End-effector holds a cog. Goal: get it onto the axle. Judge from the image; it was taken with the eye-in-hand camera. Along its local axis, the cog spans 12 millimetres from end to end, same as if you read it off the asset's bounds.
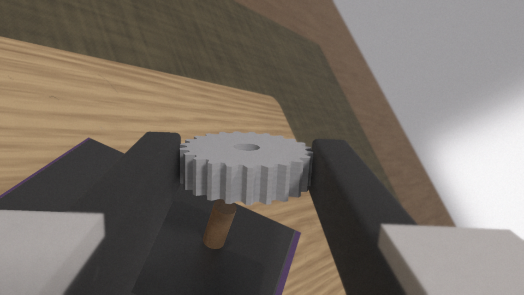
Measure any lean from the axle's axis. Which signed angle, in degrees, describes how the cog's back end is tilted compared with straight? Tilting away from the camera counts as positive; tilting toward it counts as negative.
+14°

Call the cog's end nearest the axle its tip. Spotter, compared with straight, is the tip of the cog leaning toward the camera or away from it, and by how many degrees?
Toward the camera, 14°

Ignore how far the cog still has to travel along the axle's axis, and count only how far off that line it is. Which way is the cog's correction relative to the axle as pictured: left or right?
Left

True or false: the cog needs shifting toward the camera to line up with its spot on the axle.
False

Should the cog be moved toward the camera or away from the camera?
away from the camera

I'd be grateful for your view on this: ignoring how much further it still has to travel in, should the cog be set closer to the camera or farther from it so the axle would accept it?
farther

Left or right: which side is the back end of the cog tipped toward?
Left

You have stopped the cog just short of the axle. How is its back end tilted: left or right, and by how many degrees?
Left, 16°

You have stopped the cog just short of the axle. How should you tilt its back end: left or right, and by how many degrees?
Right, 16°
